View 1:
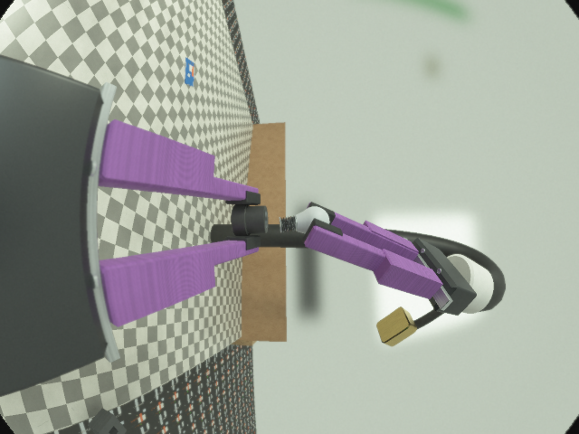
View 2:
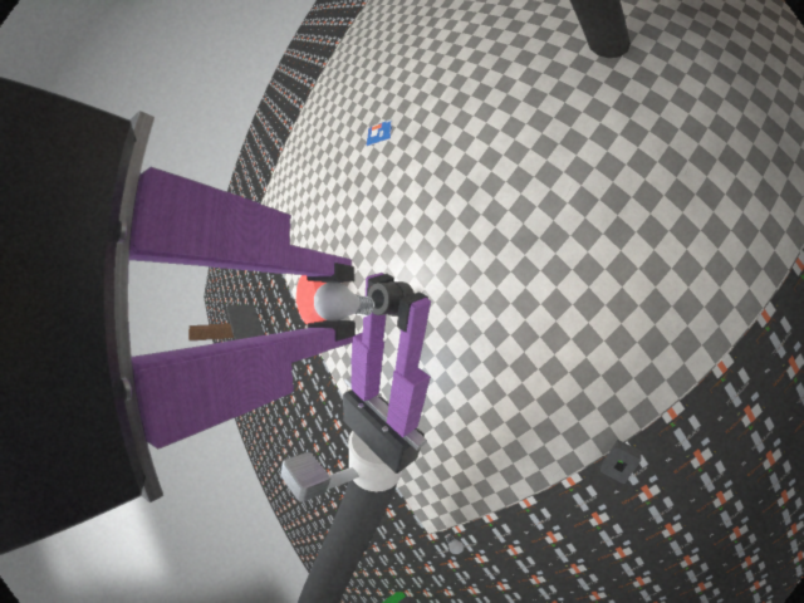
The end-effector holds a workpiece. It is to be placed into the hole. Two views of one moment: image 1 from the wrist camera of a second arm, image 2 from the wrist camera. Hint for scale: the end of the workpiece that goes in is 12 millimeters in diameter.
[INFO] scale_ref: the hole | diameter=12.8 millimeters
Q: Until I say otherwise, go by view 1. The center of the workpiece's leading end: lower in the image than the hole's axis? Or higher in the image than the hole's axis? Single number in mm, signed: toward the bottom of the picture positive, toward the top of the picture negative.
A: +4.3

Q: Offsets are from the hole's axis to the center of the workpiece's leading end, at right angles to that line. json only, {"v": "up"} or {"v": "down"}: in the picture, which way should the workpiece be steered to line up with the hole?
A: {"v": "up"}

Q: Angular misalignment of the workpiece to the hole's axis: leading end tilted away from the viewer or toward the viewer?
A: toward

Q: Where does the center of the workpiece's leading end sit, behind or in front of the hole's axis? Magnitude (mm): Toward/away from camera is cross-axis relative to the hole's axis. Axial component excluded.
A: 2.8 mm in front

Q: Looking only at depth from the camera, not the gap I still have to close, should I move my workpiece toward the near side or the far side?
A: Toward the far side.

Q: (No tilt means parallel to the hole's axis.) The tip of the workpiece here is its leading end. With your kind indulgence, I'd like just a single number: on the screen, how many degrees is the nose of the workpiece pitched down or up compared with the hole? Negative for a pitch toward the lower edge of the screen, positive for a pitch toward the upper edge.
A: -3°

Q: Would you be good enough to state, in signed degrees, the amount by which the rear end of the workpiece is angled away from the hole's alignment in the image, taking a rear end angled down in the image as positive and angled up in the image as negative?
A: -3°
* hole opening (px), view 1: (266, 219)
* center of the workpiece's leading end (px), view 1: (279, 224)
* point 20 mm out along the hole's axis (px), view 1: (293, 218)
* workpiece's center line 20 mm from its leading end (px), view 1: (306, 222)
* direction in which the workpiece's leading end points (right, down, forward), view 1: [-0.99, 0.09, -0.08]
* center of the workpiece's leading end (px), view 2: (368, 306)
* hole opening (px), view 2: (377, 299)
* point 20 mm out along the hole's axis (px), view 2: (352, 299)
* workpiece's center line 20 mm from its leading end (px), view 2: (341, 302)
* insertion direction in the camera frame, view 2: [0.69, -0.02, 0.73]
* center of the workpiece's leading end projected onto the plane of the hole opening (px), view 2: (380, 306)
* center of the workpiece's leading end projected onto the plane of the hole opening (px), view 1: (265, 225)

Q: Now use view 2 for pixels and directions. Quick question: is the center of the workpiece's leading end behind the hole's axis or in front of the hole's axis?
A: in front
